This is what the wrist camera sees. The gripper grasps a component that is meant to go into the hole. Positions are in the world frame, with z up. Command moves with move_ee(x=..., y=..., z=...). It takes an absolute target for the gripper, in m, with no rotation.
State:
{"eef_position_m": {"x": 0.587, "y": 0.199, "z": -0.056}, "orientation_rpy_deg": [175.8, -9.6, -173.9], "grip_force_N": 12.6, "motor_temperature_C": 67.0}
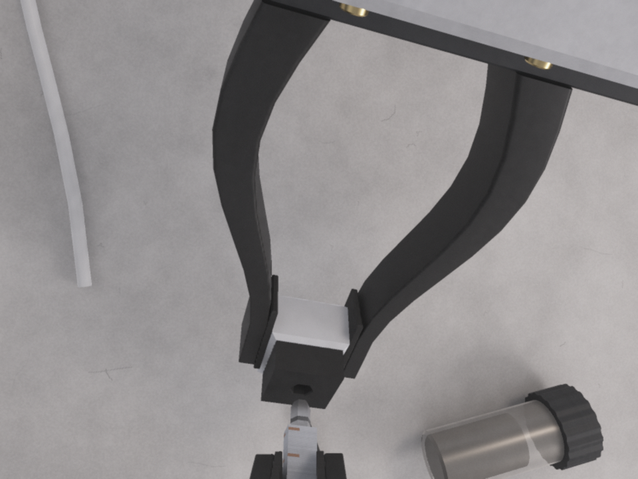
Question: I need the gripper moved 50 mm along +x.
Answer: move_ee(x=0.637, y=0.199, z=-0.056)
